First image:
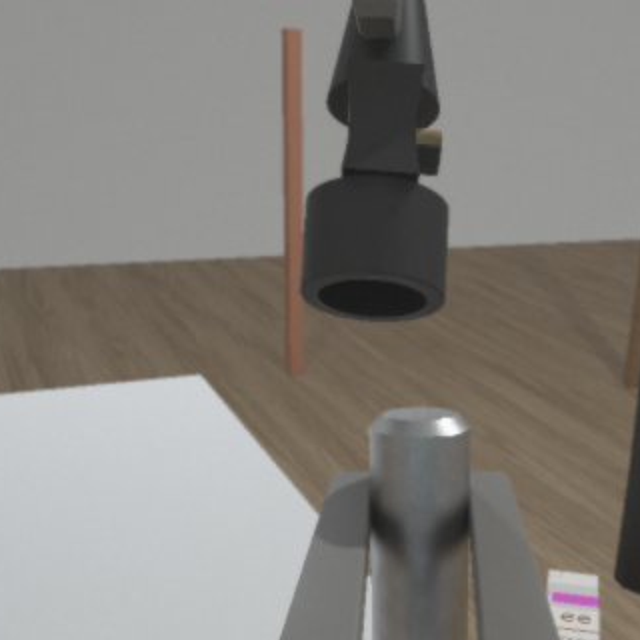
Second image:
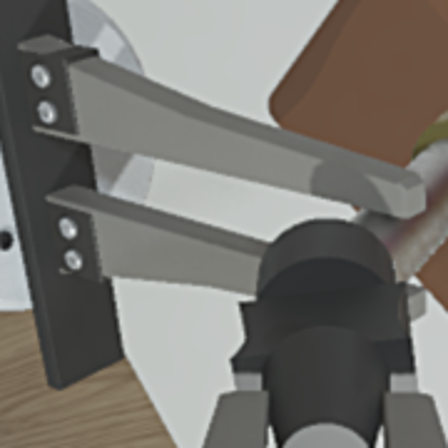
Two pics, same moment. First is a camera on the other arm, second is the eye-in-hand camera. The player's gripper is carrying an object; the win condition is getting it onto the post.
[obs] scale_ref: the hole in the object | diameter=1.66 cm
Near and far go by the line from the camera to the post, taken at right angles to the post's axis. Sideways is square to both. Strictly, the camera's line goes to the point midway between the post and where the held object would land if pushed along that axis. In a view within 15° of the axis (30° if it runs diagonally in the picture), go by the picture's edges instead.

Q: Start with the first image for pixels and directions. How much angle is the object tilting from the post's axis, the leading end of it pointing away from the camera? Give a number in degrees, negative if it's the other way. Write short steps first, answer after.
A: If it were straight, the object would be seen about 87° from end-on
It's seen about 109° from end-on
Its rear end leans 109 - 87 = 22° further from the camera, so its leading end points nearer to the camera
=> -22
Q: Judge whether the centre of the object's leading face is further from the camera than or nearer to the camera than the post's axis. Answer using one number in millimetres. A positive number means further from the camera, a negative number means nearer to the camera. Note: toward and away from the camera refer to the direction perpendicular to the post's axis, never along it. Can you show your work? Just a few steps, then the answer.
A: The first image: leading end at (372, 299), post at (419, 413)
The second image: leading end at (326, 280), post at (352, 278)
Let g be the gap along the axis, d the offset away from the first image's camera, and s the offset to the right in the first image
s ≈ -7.1 mm
In the first image it looks 17.3 mm out along the axis: 0.98 g + 0.18 d = 17.3
In the second image it looks -2.6 mm across the axis (right is positive): 0.72 d + 0.69 s = -2.6
Solving: g = 17.1 mm, d = 3.2 mm
=> 3.2
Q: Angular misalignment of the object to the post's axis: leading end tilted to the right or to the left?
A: left
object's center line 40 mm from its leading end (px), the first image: (386, 57)
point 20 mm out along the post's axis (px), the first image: (419, 280)
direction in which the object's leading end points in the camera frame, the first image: [-0.05, 0.99, -0.15]
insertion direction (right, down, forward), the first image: [0.00, 0.97, 0.25]
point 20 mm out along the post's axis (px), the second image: (305, 326)
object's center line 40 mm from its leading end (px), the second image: (325, 417)
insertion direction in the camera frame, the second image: [0.40, -0.47, 0.79]
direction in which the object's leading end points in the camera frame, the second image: [0.01, -0.53, 0.85]
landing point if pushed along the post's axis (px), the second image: (366, 241)
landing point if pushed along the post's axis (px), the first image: (373, 410)
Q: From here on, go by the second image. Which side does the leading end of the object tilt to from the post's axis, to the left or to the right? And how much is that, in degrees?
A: left, 18°
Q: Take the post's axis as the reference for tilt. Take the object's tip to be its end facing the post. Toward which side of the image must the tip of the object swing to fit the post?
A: Right
